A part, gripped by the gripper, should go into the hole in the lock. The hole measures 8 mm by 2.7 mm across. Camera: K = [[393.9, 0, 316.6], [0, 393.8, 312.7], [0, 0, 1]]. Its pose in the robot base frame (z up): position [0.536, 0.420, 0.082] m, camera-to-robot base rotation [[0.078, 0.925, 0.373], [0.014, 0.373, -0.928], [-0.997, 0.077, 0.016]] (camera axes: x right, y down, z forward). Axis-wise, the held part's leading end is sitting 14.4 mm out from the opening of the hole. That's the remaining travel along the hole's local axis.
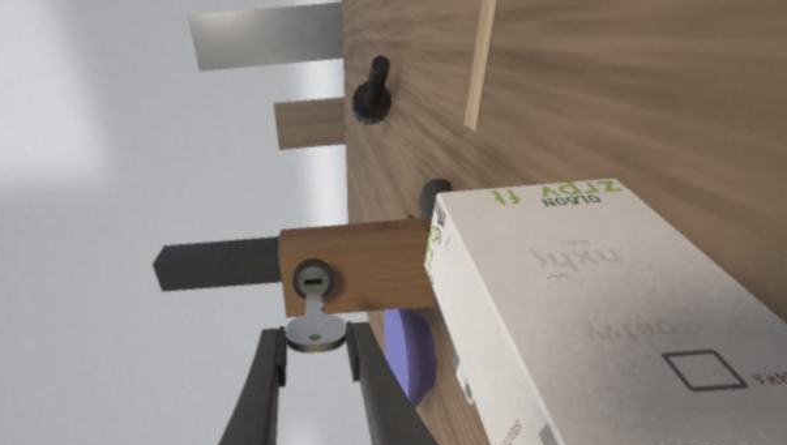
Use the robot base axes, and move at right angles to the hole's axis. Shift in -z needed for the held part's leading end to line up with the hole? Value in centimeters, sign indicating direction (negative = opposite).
-0.10
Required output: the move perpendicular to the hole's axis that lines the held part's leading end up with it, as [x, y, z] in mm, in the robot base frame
[-1.0, 0.0, 1.0]
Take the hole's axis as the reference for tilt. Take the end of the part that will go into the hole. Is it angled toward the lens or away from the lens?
Toward the lens
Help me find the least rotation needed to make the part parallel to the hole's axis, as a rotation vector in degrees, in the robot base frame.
[-1, 0, 5]
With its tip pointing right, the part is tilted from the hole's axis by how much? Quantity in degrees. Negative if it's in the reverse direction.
1
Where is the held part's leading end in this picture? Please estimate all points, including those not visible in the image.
(316, 294)
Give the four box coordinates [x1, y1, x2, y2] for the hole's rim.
[303, 278, 322, 285]
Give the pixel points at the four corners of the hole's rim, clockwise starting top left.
(303, 279), (322, 278), (322, 284), (304, 285)
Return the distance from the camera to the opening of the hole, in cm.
17.4 cm
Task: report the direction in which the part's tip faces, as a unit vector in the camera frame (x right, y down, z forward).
[0.00, -0.46, 0.89]
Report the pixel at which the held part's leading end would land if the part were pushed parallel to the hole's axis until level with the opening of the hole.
(315, 283)
